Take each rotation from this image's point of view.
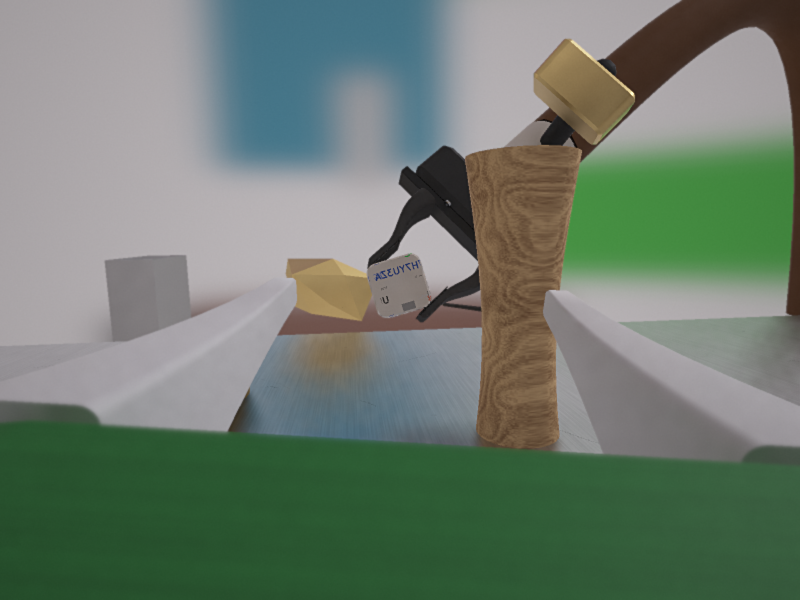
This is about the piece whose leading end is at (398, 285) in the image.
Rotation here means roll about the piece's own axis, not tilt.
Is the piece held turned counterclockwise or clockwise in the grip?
clockwise

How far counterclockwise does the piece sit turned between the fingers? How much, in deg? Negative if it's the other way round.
-28
